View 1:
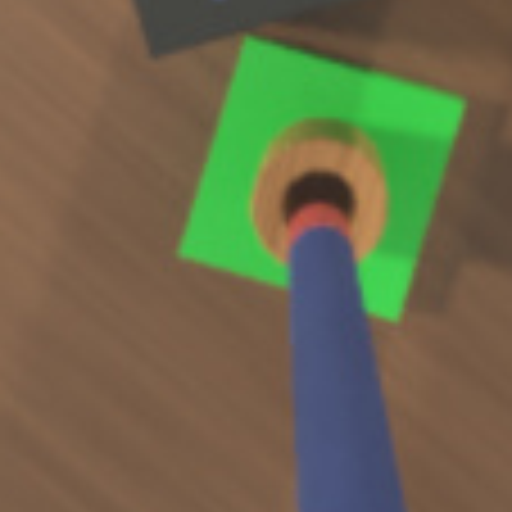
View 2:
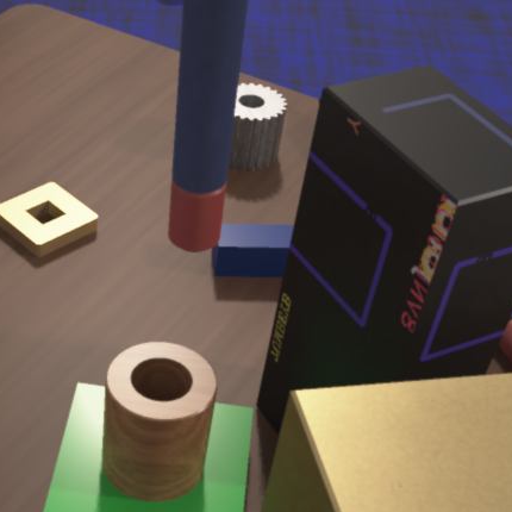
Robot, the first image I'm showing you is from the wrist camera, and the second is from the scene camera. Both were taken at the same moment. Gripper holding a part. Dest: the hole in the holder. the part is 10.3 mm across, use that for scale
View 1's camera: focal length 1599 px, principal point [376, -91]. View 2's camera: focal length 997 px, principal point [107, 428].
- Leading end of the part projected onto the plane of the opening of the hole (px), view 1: [321, 188]
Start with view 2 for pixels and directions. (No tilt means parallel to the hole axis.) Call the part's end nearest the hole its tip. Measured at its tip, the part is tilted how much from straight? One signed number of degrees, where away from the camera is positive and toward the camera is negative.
+3°
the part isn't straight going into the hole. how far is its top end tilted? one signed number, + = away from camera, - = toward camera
-3°
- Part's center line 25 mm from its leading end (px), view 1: [323, 277]
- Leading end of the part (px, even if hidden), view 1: [318, 234]
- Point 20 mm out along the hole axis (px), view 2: [168, 312]
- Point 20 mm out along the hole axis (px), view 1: [318, 229]
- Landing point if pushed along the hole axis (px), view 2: [176, 379]
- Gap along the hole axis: 39.4 mm
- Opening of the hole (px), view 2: [161, 379]
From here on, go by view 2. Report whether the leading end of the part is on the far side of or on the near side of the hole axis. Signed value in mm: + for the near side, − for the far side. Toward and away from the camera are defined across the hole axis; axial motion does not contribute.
-0.5
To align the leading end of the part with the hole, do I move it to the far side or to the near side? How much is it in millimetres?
Near side, 0.5 mm
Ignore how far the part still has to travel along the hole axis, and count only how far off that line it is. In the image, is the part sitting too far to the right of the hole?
Yes
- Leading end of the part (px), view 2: [193, 238]
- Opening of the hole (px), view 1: [319, 207]
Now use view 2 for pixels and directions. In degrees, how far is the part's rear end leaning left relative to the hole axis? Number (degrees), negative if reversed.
1
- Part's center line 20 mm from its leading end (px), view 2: [201, 152]
